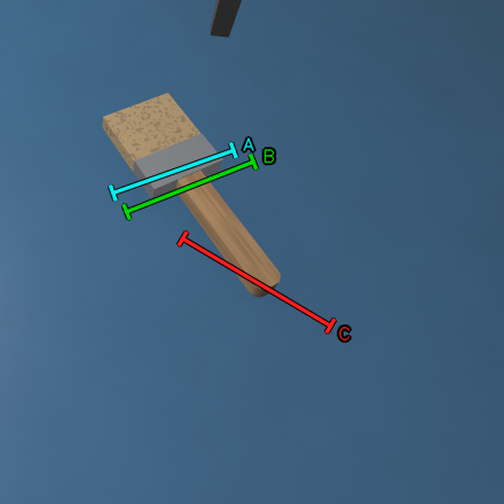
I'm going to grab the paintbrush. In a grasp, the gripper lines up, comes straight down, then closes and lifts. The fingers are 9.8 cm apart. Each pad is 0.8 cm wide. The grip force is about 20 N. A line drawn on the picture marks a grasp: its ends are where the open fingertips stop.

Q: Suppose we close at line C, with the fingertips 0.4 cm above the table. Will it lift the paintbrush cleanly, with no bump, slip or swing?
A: No
